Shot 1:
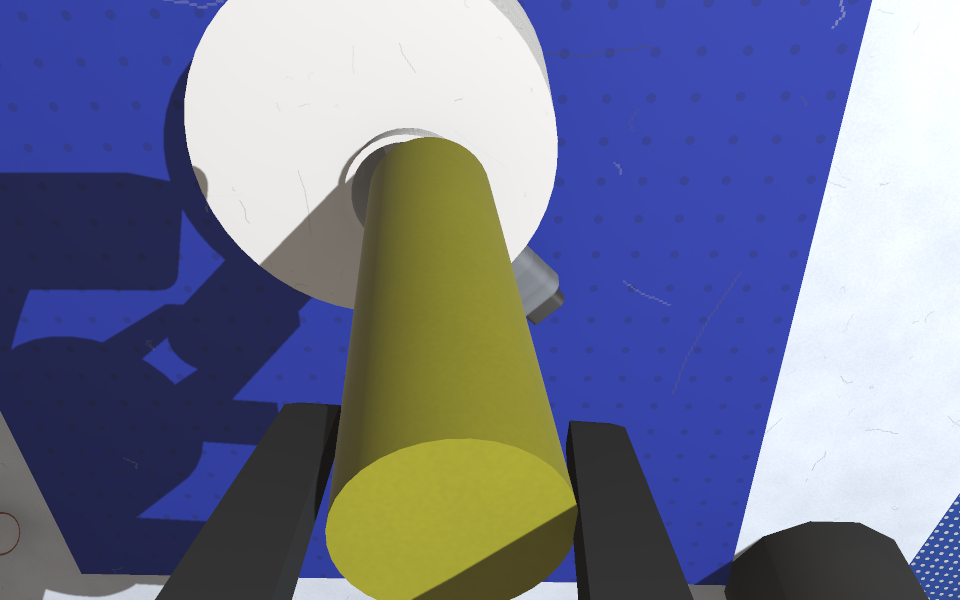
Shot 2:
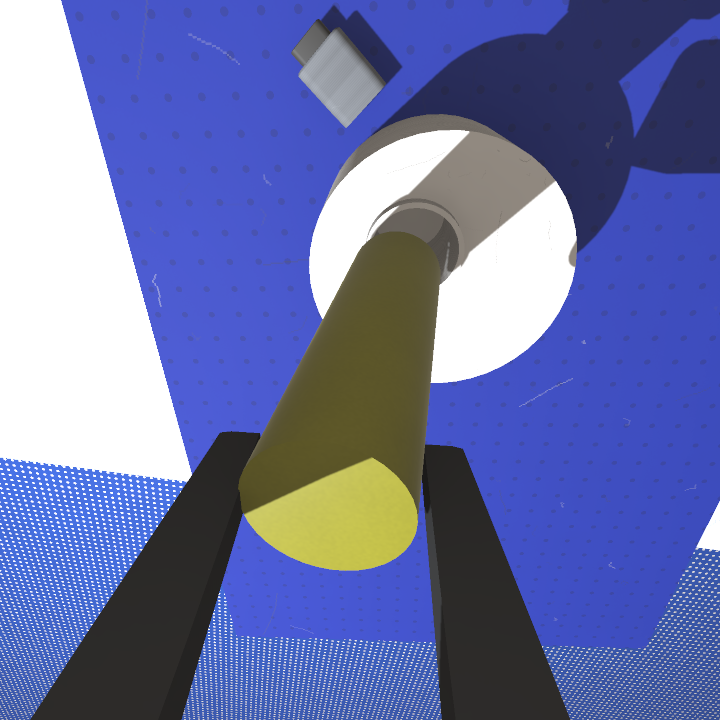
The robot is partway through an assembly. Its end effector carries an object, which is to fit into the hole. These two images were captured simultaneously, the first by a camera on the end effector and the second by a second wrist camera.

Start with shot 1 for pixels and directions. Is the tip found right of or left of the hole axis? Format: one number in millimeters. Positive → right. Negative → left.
4.3
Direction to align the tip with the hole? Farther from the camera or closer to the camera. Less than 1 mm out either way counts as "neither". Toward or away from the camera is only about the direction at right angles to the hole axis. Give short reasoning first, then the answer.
Shot 1: tip at (430,196), hole at (409,199)
Shot 2: tip at (396,274), hole at (414,252)
Let g be the gap along the axis, d the offset away from shot 1's camera, and s the offset to the right in shot 1
s ≈ 4.3 mm
In shot 1 it looks -2.1 mm out along the axis: 0.41 g + 0.91 d - 0.03 s = -2.1
In shot 2 it looks 5.6 mm out along the axis: 0.33 g - 0.82 d - 0.46 s = 5.6
Solving: g = 8.3 mm, d = -5.9 mm
Final answer: Farther
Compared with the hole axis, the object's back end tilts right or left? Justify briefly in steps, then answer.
Tip at (430,196)
50 mm back along its center line: (438,315)
If it were straight, that would be at (398,316)
The difference has a component of 37.6 px right
At about 6.21 px/mm, that's 37.6 / 6.21 = 6.1 mm
Its back end leans asin(6.1 / 50) = 7° that way, so its tip points left
Final answer: Right
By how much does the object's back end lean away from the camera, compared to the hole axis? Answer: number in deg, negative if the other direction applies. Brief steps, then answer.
Tip at (430,196)
50 mm back along its center line: (438,315)
If it were straight, that would be at (398,316)
The difference has a component of 10.7 px closer to the camera
At about 5.2 px/mm, that's 10.7 / 5.2 = 2.1 mm
Its back end leans asin(2.1 / 50) = 2° that way, so its tip points farther from the camera
Final answer: -2
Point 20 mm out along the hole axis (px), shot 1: (397,236)
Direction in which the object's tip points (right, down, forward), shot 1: [-0.09, -0.52, 0.85]
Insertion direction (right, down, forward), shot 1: [0.04, -0.52, 0.85]
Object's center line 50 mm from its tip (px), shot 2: (371,357)
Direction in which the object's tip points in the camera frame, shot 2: [0.17, -0.52, 0.84]
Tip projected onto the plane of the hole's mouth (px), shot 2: (395,265)
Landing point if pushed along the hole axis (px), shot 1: (433,182)
